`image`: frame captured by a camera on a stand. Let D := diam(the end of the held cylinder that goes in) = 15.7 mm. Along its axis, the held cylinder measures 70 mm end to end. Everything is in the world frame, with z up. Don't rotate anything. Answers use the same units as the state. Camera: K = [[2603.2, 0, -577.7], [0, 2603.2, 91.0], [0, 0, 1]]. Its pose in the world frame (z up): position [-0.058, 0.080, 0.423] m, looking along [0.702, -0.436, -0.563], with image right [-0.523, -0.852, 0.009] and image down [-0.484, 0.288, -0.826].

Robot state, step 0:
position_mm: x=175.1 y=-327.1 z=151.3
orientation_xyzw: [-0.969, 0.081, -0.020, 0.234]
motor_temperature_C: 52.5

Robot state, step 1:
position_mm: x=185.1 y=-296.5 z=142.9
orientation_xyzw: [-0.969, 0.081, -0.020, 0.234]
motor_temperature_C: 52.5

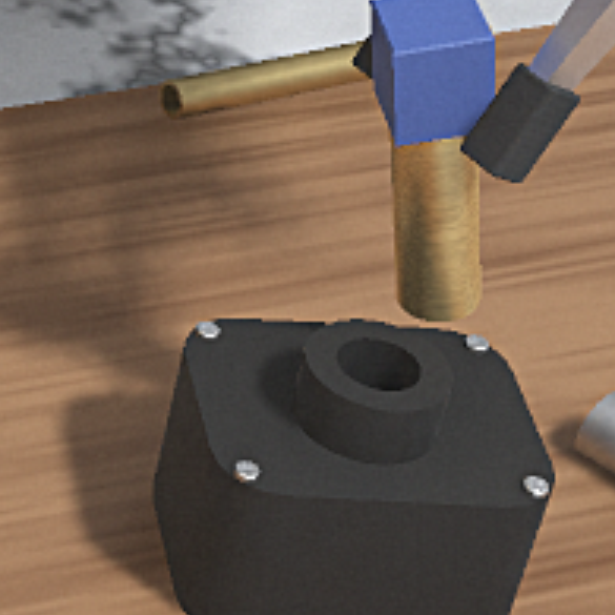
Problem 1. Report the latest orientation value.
[-0.969, 0.081, -0.020, 0.234]
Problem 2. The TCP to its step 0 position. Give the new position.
x=175.1 y=-327.1 z=151.3
